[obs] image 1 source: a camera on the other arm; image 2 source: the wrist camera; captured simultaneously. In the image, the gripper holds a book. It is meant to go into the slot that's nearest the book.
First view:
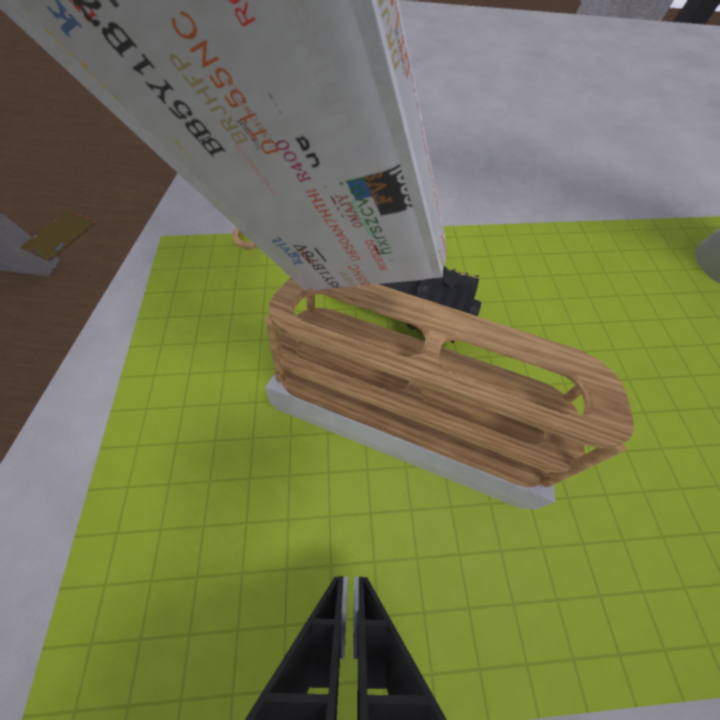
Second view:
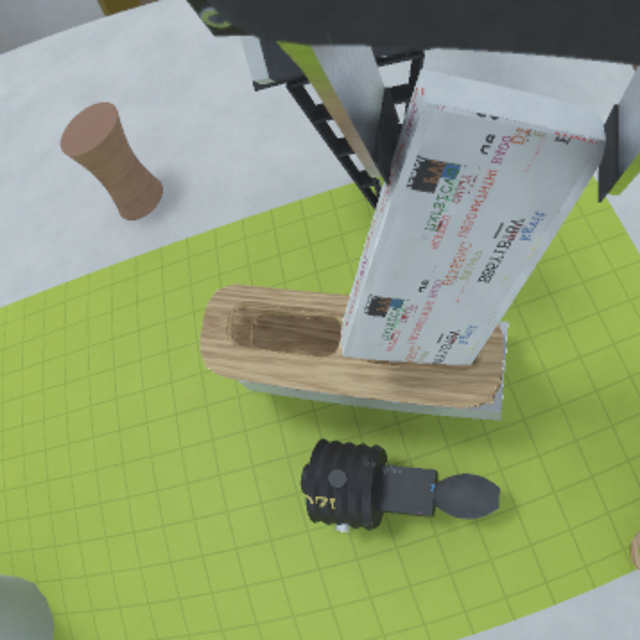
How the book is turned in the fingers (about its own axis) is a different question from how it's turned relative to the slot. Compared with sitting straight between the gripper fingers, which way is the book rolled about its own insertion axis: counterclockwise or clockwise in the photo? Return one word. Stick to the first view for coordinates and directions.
counterclockwise
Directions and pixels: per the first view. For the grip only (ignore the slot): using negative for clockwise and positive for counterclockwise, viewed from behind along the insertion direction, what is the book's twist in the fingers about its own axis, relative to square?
13°
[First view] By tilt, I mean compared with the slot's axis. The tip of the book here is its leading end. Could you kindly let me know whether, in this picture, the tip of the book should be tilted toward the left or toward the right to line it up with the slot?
The tip should be tilted toward the left.
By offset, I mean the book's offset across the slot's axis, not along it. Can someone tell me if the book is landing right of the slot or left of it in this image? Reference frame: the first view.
It's landing right of it.
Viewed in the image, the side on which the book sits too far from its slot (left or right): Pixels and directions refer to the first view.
Right
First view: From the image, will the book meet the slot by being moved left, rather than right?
Yes
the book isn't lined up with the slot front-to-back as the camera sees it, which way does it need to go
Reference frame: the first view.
forward, toward the camera
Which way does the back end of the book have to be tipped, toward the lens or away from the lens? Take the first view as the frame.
Away from the lens
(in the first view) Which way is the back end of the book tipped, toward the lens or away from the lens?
Toward the lens
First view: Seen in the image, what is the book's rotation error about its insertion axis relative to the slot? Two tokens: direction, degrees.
anticlockwise 9
